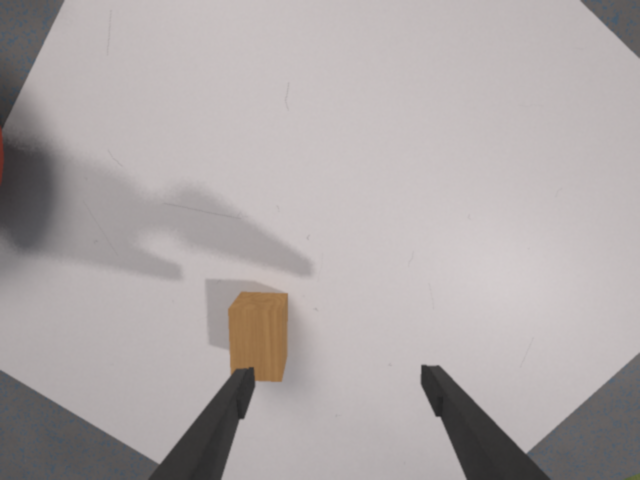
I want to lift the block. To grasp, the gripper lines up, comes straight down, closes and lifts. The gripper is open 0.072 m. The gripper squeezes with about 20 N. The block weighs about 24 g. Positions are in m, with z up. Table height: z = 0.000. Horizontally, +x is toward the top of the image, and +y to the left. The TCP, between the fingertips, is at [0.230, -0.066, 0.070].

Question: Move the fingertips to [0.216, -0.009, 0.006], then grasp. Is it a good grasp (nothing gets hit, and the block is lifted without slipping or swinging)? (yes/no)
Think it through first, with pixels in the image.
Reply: Open fingertips: [194, 329] and [301, 327]
Their height above the table: 0.006 m
Way in: clear.
The fingers overlap it by 0.021 m from their tips.
Width at the pads: 0.030 m
Once gripped, the pads press on it head-on.
Weight: about 24 g
Center of mass: [260, 334], 0.001 m horizontally from the middle of where it's gripped
The pads can hold that.
Answer: yes
